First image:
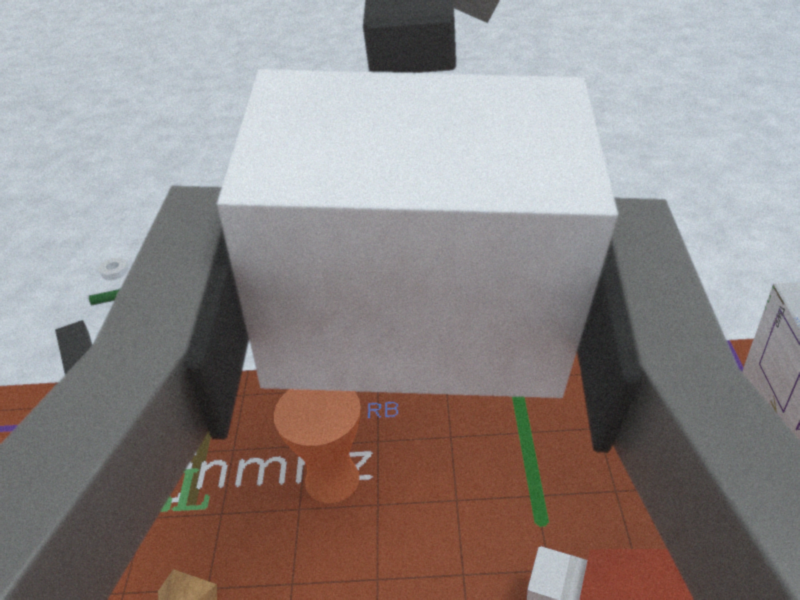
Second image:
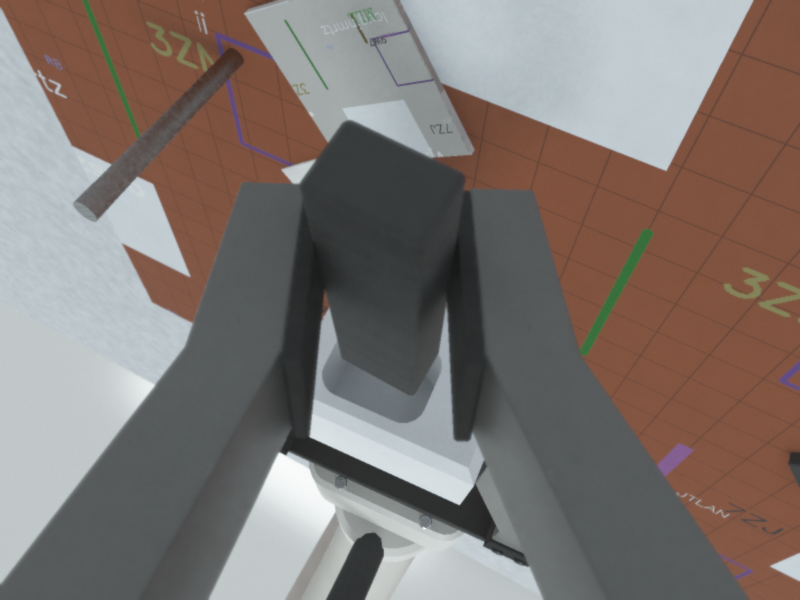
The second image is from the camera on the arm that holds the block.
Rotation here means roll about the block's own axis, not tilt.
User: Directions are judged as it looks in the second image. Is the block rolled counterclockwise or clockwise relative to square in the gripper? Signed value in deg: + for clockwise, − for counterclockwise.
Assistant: 28.6
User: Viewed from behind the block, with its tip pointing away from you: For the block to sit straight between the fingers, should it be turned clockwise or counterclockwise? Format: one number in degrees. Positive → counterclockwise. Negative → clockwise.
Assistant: 28.6
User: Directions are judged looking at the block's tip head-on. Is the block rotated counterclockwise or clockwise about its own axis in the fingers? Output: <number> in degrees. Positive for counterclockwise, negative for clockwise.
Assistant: 28.6
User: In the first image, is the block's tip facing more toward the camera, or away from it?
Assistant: Toward
